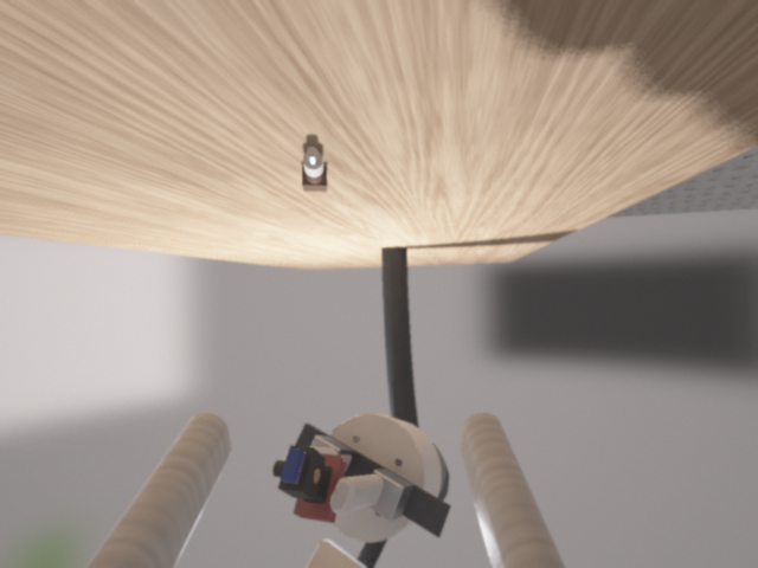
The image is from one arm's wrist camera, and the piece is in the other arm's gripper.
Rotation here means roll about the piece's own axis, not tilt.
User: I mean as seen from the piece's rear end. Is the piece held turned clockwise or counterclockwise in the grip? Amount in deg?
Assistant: Clockwise, 21°
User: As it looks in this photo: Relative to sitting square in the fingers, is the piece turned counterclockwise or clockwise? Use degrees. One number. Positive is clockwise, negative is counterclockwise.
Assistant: -21
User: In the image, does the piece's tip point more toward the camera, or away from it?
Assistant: Toward
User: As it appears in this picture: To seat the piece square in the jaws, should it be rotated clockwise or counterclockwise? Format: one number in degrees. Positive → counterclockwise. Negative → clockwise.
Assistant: -21
